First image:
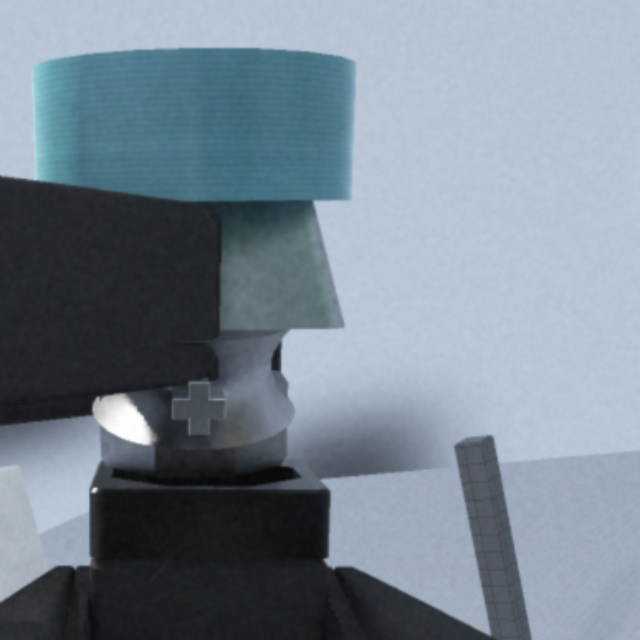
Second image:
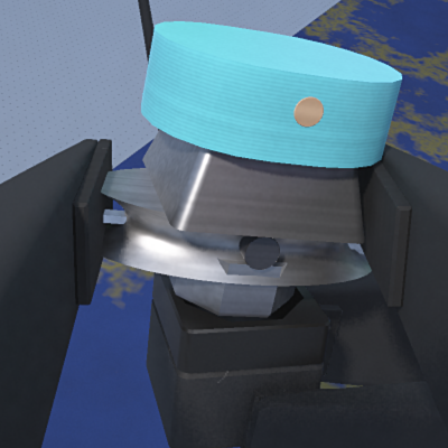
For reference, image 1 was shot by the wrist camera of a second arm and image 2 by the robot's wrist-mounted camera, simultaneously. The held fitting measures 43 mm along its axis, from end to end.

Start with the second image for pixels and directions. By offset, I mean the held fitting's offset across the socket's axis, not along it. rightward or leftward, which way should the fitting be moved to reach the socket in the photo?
rightward

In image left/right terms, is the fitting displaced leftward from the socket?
Yes

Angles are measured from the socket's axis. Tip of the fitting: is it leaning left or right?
Left.

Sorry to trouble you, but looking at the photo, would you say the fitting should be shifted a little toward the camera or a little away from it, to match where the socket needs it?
away

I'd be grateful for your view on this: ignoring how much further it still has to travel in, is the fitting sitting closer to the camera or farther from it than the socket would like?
closer

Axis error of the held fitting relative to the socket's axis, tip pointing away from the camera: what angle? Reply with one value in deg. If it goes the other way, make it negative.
-1
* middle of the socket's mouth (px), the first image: [205, 472]
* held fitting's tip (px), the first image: [192, 457]
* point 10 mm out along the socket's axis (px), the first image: [206, 387]
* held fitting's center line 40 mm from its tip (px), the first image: [192, 103]
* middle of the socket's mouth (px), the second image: [238, 287]
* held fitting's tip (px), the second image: [227, 284]
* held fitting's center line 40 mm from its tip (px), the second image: [274, 66]
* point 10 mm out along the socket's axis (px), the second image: [244, 236]
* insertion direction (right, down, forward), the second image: [-0.10, 0.96, 0.25]
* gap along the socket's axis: 1.4 mm
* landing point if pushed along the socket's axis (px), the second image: [226, 291]
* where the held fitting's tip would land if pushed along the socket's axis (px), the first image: [192, 469]

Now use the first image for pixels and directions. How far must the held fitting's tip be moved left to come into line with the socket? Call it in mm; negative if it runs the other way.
-1.5

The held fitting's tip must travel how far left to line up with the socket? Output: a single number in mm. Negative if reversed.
-1.5
